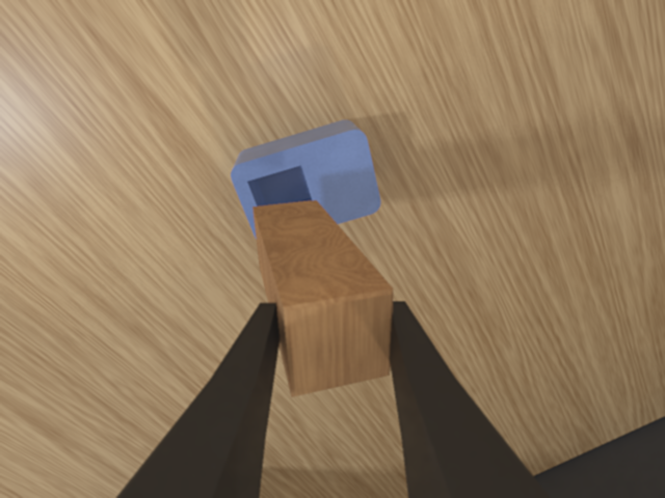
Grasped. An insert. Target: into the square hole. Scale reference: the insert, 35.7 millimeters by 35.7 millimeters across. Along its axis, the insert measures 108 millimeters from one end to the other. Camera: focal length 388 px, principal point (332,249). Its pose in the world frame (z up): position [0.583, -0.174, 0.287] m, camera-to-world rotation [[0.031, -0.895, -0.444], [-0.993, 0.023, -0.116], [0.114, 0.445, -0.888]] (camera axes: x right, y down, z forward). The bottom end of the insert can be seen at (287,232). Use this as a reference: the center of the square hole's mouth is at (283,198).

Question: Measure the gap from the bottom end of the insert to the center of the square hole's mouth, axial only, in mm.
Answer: 40.6 mm
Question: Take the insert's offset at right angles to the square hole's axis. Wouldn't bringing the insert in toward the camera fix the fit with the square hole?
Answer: Yes
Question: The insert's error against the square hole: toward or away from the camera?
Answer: Away
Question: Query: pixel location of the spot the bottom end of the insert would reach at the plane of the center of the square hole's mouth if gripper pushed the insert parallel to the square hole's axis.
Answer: (286,207)
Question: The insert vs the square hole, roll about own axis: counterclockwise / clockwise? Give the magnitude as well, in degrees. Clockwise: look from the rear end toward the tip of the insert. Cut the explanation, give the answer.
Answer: Clockwise, 14°
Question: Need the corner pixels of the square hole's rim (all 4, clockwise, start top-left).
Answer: (247,181), (301,165), (316,215), (266,230)
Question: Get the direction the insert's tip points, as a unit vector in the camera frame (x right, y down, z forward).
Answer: [-0.27, -0.38, 0.88]
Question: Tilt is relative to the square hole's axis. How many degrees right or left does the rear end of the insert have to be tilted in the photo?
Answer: 9° left.
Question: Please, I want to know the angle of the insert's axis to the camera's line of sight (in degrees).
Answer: 22°
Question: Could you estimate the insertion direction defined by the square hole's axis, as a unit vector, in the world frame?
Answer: [0.00, 0.00, -1.00]
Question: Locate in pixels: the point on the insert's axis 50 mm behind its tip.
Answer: (305,270)
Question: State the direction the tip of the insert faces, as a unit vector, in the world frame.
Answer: [-0.06, 0.16, -0.99]
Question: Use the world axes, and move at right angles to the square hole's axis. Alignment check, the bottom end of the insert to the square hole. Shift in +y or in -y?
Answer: +y
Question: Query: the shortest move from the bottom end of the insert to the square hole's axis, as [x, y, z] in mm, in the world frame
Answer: [6.3, 2.1, 0.0]
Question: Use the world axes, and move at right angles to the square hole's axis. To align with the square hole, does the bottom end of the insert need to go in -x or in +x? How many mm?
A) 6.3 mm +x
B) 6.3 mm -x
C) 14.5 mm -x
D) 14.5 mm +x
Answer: A
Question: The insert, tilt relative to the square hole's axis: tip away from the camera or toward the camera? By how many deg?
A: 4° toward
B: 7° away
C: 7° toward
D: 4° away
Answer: D
